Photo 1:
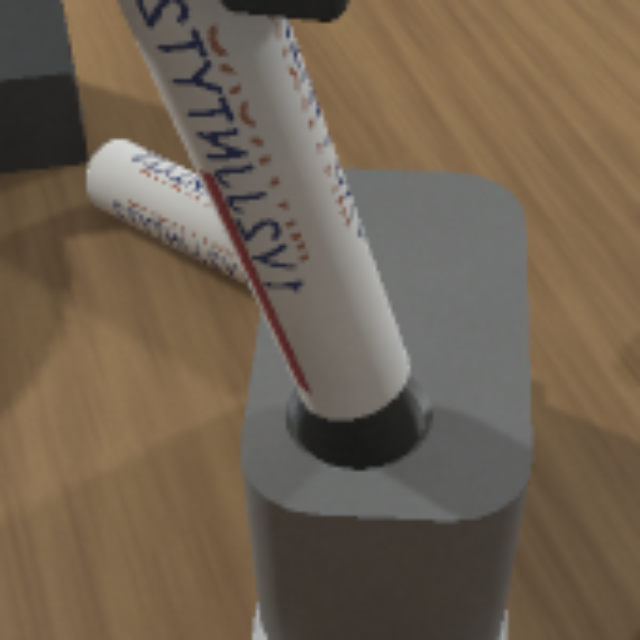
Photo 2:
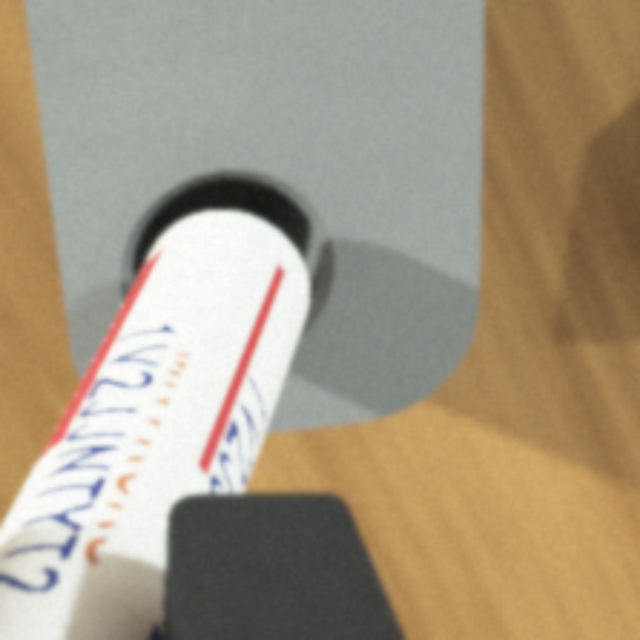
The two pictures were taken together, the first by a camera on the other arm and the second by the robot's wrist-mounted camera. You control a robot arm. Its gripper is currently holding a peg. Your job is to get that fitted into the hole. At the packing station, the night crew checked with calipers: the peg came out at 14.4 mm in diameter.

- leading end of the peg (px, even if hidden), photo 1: (358, 387)
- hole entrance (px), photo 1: (358, 413)
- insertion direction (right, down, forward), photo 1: [0.00, 0.59, 0.81]
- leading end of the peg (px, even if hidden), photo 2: (230, 281)
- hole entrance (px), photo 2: (227, 274)
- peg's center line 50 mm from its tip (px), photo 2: (87, 604)
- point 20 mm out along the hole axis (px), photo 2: (250, 375)
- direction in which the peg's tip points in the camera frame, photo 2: [0.28, -0.58, 0.77]
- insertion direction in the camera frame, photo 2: [0.00, -0.58, 0.82]
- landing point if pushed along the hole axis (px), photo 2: (225, 263)
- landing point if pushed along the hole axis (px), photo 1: (358, 407)
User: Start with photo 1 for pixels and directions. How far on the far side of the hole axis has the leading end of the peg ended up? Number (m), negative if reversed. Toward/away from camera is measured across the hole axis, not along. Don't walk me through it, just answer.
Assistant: +0.001
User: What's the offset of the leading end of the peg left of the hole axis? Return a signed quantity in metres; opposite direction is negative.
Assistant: 0.000
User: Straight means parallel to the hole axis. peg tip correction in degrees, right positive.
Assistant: -16
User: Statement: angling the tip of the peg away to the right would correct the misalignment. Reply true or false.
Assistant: false
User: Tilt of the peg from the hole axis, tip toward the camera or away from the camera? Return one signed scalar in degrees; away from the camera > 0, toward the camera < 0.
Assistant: -1
